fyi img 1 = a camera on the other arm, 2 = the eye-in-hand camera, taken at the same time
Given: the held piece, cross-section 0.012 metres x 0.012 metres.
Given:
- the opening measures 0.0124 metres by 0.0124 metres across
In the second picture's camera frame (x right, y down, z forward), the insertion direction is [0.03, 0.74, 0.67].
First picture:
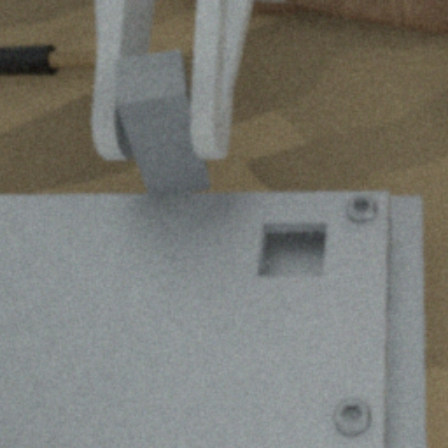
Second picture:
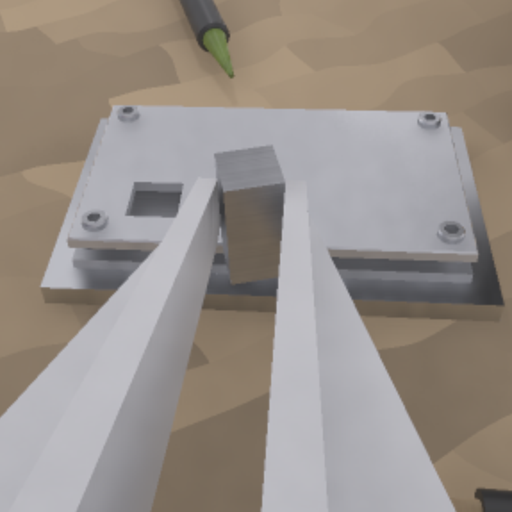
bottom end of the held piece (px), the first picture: (178, 172)
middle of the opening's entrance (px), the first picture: (292, 249)
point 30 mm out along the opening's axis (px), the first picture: (270, 140)
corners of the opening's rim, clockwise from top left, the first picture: (263, 223), (327, 222), (323, 276), (256, 277)
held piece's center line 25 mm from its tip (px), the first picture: (151, 81)
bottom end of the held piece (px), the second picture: (253, 260)
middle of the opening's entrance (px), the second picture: (155, 199)
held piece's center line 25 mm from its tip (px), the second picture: (249, 173)
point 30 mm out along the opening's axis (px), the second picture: (140, 95)
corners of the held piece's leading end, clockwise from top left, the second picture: (222, 245), (274, 237), (286, 275), (230, 284)
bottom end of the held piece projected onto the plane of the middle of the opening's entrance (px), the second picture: (253, 261)
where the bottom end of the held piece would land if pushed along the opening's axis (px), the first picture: (178, 173)
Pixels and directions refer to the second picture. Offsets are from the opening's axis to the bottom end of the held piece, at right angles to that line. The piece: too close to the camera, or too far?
Too close
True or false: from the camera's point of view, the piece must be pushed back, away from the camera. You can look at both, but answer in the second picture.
True
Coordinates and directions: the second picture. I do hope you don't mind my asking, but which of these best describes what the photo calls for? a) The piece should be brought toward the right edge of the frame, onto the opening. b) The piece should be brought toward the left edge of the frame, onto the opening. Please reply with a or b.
b
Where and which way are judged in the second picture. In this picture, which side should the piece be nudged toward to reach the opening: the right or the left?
It should be nudged toward the left.
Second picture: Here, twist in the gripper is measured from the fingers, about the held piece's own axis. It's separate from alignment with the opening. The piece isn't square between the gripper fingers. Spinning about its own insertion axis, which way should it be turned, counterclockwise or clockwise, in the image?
clockwise
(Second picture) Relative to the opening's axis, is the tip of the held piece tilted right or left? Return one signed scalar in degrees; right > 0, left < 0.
1
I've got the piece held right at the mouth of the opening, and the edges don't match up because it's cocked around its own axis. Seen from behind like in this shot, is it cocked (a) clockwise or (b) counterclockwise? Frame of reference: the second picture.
b
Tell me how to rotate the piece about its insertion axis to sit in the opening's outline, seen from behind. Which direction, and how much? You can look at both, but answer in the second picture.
Clockwise, 14 degrees
